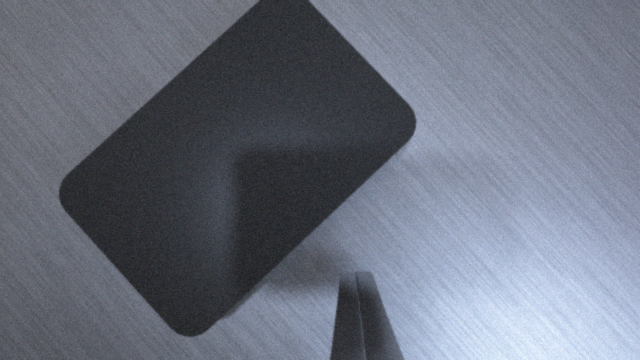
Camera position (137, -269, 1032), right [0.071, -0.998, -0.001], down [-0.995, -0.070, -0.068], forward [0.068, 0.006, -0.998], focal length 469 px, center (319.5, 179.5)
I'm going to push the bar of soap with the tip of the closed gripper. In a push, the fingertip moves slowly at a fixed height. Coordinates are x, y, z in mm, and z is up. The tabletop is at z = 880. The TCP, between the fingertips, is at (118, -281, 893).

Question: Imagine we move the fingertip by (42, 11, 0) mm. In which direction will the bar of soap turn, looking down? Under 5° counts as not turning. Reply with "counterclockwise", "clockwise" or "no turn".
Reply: counterclockwise

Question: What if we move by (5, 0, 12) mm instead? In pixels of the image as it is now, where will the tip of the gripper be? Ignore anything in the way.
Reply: (360, 267)

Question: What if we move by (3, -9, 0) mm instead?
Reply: (388, 270)
